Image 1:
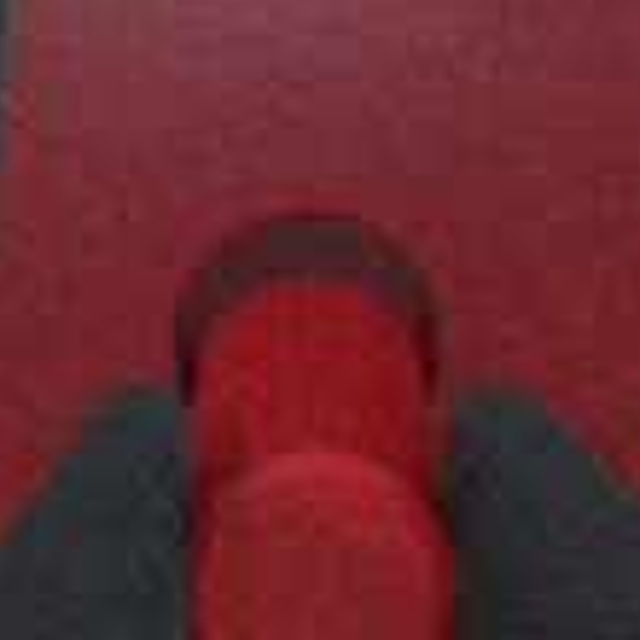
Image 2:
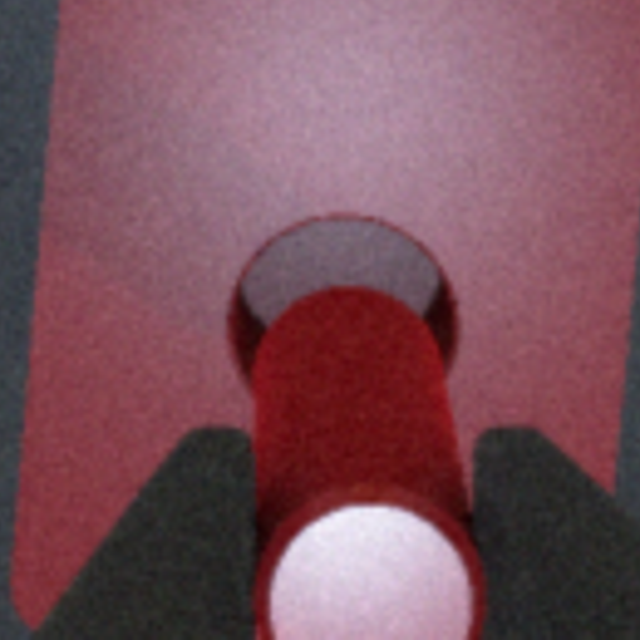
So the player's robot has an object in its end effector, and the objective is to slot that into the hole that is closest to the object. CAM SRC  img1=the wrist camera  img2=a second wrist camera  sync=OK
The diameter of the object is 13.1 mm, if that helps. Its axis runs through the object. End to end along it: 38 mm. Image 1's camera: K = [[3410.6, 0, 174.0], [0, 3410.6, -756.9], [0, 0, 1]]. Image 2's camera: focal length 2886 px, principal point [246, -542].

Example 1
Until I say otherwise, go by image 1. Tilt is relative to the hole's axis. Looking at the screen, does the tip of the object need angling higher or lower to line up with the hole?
Lower
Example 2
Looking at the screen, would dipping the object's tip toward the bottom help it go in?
Yes
